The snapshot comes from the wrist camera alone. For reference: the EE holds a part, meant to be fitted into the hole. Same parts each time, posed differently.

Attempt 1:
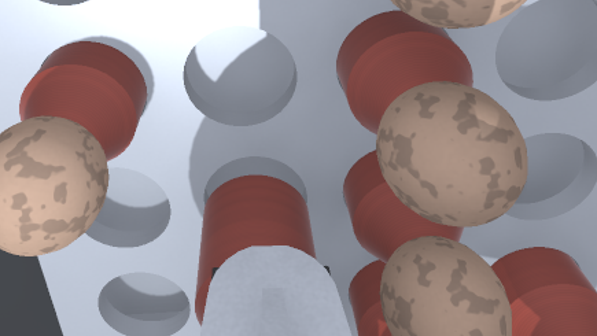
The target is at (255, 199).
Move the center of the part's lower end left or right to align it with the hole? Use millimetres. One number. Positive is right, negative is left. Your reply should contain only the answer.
0.0

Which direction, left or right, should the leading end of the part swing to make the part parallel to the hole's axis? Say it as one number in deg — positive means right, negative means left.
0

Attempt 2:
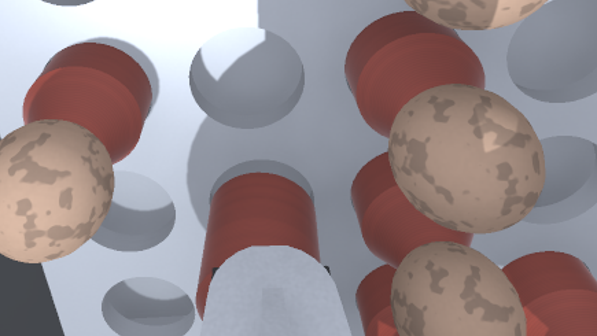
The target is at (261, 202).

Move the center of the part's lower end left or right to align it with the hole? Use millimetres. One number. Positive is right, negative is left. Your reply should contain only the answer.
0.0

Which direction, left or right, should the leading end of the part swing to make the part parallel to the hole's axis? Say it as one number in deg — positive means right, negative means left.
-4

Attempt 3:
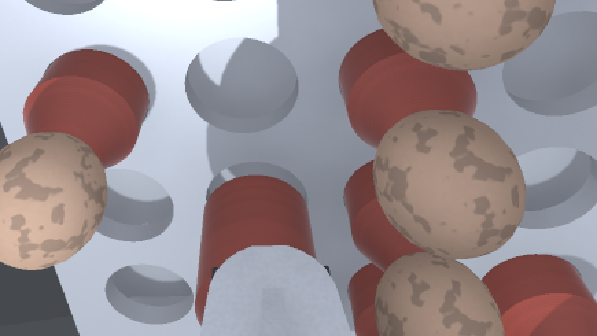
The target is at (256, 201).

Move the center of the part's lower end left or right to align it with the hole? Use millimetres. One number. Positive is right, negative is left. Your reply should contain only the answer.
0.1

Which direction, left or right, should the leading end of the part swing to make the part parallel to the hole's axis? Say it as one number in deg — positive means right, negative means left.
2

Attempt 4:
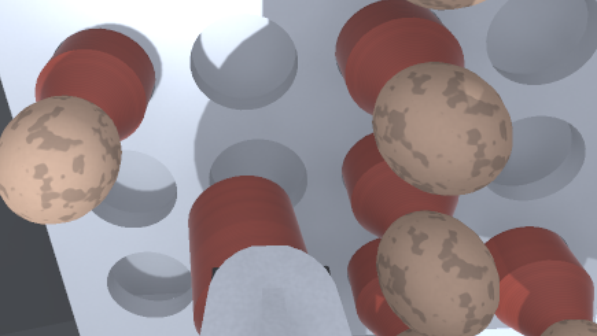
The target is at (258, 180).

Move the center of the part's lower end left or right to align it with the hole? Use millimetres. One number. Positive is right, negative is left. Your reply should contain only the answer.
4.1

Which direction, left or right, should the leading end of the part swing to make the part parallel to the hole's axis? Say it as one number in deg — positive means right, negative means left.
8

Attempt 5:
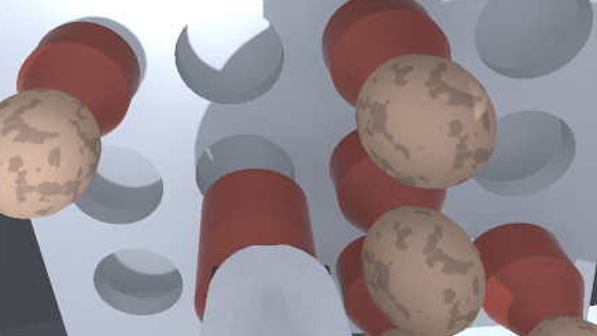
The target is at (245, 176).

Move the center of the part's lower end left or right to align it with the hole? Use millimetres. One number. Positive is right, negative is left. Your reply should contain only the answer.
-2.0

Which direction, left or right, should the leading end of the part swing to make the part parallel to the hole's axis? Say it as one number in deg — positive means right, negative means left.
1

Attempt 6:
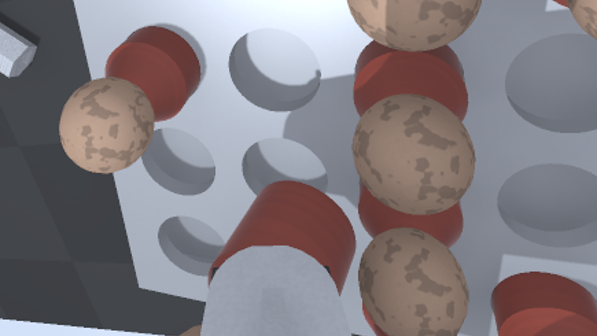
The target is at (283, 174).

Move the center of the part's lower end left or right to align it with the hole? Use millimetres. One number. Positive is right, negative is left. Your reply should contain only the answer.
-7.4

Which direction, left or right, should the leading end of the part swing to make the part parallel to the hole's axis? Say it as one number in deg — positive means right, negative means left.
-10

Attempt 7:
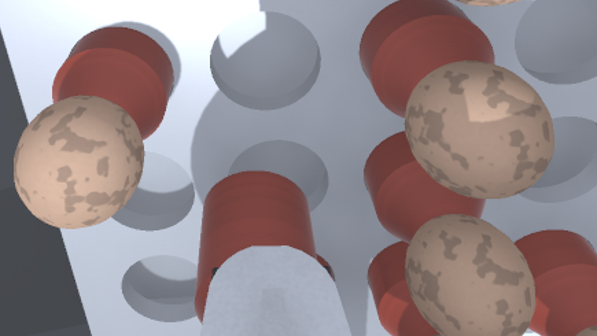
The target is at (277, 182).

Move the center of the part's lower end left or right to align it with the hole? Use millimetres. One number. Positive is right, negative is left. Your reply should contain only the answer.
5.3

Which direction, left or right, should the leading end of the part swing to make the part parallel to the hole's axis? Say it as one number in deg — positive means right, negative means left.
0

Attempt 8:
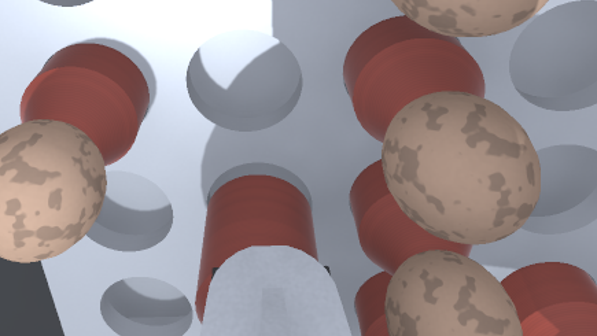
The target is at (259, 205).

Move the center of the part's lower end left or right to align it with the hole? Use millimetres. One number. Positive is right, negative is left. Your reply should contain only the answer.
0.1

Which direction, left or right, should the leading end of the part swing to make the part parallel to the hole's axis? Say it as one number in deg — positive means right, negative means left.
0
